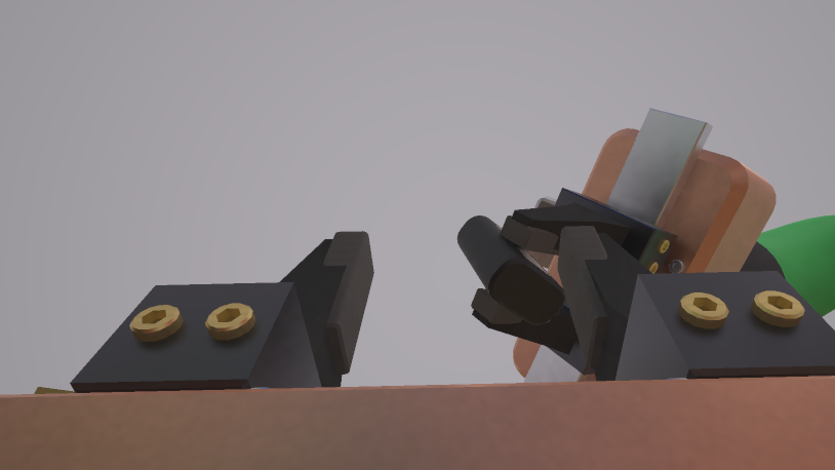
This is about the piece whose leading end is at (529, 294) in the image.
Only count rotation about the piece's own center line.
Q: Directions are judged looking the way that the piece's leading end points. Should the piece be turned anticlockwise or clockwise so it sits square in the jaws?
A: Clockwise
